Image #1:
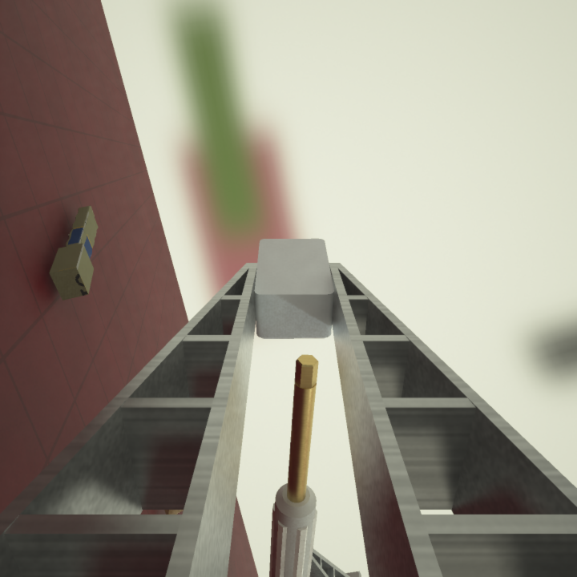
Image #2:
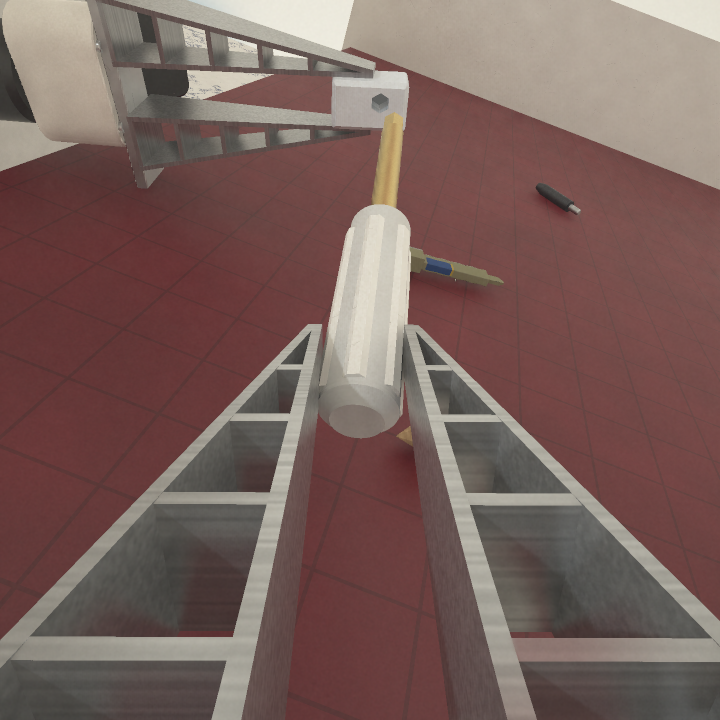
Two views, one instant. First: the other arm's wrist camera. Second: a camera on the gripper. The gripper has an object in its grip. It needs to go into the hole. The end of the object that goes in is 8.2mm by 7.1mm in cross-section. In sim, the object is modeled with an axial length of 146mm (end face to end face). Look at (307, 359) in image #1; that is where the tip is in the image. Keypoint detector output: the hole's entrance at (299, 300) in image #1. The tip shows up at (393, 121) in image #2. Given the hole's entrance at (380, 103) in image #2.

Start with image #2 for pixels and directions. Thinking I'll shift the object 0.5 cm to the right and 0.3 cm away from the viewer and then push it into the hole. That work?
No. That move goes the wrong way. Tilt the object's rear end 5° to the right, pivoting on its tip. Twist it 2° clockwise, as seen from its rear end. Shift the object 0.5 cm to the left and 0.3 cm away from the viewer. Then guide it straight in.

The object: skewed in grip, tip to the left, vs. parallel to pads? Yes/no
No
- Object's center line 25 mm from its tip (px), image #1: (303, 412)
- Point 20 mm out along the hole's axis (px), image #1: (298, 349)
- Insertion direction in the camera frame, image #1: [0.00, -0.85, -0.53]
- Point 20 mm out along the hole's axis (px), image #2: (381, 121)
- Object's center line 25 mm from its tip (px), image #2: (390, 152)
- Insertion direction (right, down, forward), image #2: [0.01, -0.71, 0.71]
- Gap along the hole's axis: 2.9 cm
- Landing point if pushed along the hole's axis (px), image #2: (391, 95)
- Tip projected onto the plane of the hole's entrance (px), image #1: (309, 293)

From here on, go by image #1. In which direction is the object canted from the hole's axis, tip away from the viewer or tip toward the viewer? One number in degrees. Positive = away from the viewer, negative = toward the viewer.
5

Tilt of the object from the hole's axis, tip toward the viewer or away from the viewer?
Away
